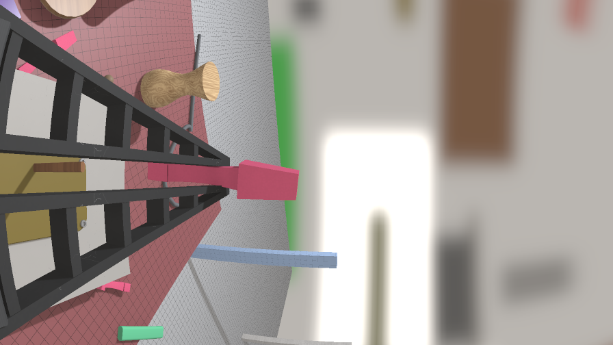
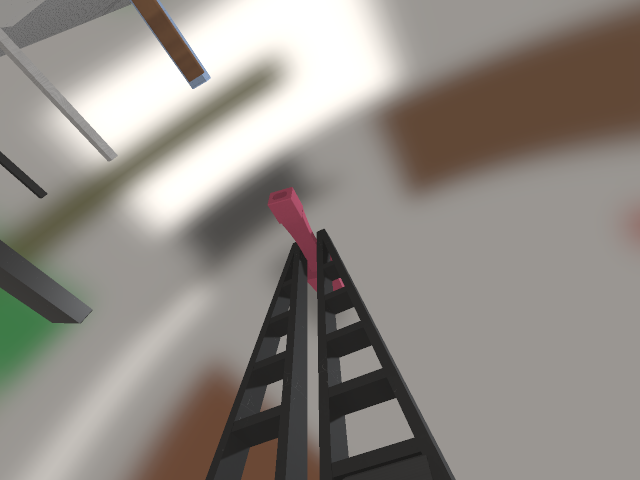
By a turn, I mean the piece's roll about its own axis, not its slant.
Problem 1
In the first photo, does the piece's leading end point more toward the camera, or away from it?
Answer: Away
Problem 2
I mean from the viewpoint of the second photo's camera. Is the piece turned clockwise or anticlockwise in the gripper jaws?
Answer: Clockwise
